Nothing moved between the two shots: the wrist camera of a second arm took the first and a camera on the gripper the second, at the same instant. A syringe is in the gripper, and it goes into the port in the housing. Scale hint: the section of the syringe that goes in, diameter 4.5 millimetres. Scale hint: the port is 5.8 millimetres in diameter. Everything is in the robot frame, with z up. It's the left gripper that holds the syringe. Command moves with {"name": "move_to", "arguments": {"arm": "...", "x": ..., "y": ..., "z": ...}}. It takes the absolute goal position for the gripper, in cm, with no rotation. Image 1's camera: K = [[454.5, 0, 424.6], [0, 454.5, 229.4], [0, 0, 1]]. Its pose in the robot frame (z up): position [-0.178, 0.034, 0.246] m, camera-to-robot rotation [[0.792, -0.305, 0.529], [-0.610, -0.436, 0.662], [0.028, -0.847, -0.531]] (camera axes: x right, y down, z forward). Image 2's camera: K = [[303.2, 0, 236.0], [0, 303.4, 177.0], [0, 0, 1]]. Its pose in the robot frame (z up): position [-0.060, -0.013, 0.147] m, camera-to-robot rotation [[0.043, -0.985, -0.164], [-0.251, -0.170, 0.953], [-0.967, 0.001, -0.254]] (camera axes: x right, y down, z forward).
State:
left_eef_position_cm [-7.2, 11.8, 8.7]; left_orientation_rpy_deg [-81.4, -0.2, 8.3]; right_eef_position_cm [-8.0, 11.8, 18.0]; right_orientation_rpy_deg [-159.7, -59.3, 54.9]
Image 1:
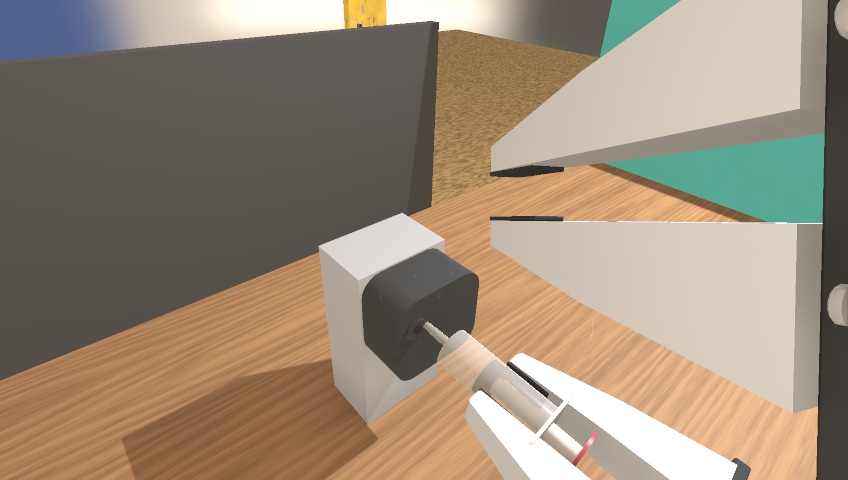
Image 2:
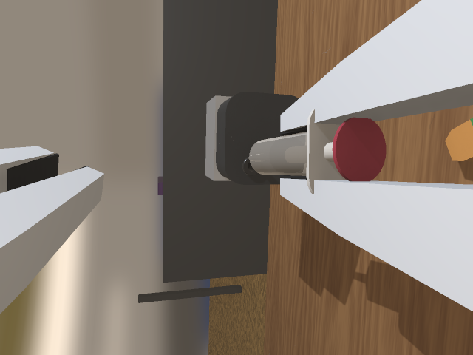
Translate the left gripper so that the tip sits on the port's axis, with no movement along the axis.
{"name": "move_to", "arguments": {"arm": "left", "x": -7.7, "y": 11.8, "z": 8.6}}

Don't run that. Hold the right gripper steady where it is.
{"name": "move_to", "arguments": {"arm": "right", "x": -8.0, "y": 11.8, "z": 18.0}}
